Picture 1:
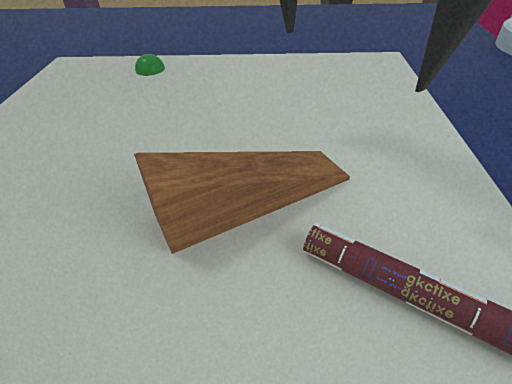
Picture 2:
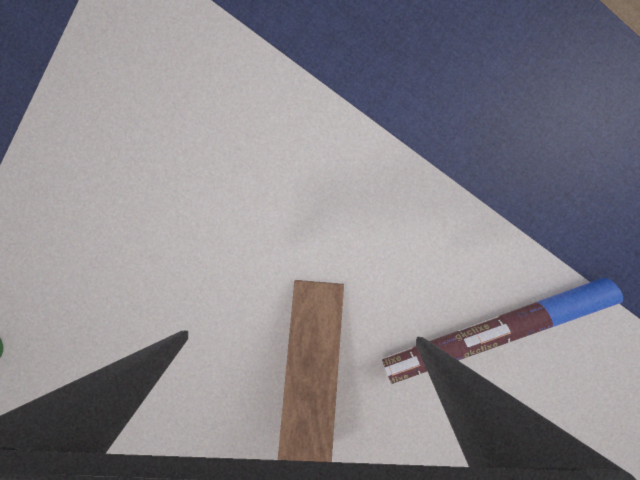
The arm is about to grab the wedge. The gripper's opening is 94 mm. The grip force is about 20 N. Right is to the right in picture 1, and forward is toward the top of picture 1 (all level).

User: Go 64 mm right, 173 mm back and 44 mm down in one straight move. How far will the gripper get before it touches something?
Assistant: All the way
